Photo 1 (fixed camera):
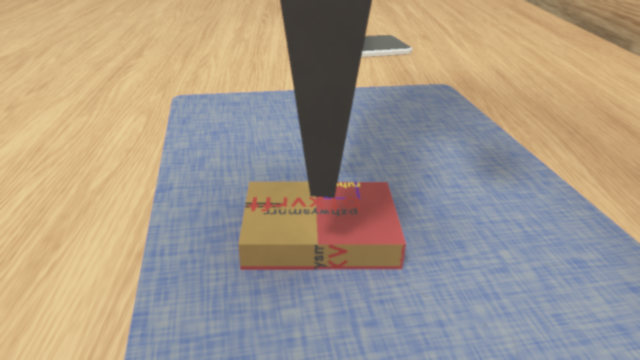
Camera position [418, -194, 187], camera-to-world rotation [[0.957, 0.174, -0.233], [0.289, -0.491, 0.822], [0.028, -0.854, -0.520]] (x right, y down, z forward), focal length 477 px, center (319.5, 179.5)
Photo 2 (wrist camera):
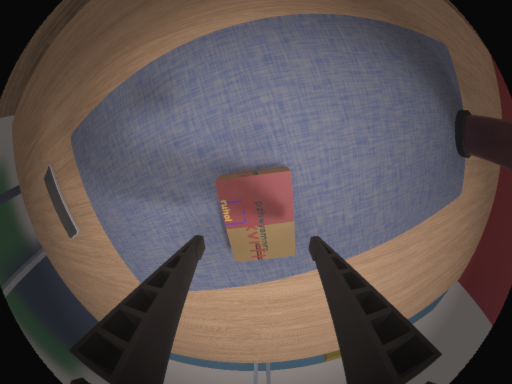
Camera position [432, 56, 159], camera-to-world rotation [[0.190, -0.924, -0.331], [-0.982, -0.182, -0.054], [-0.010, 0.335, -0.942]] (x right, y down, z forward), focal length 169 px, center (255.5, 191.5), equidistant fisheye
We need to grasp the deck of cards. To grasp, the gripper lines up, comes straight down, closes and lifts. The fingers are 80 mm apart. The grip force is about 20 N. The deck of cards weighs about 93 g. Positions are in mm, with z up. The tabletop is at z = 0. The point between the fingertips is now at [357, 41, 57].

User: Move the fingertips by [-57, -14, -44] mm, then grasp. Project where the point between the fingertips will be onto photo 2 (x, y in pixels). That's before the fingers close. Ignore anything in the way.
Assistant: [259, 261]

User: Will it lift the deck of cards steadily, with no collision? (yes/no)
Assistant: no
